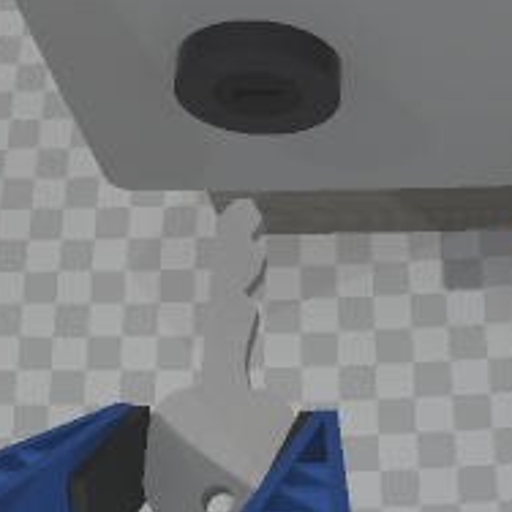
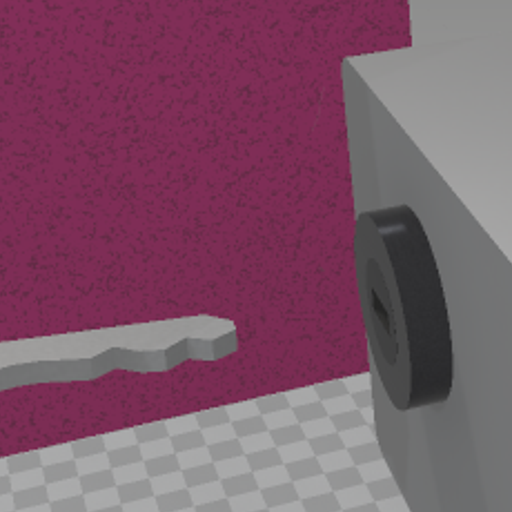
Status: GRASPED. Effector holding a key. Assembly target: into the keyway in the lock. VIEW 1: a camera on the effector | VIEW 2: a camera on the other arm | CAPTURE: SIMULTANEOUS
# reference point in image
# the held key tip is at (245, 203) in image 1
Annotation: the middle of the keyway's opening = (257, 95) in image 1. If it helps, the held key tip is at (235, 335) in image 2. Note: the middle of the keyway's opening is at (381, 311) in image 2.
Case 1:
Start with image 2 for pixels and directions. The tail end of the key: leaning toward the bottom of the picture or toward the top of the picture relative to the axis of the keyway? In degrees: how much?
up, 4 deg

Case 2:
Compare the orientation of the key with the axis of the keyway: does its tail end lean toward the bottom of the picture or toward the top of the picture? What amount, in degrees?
up, 4 deg

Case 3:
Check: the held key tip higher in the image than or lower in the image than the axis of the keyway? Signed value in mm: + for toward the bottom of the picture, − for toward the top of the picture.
-0.7
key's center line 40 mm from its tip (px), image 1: (221, 483)
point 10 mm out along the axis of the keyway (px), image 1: (252, 157)
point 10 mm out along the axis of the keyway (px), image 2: (298, 328)
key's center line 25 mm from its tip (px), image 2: (12, 366)
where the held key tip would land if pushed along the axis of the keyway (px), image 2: (379, 305)
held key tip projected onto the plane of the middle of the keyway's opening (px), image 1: (253, 93)

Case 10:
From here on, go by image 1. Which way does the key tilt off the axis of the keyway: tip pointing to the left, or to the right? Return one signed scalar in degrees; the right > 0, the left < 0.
2

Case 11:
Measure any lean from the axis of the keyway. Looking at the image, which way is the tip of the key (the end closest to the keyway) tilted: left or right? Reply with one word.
right
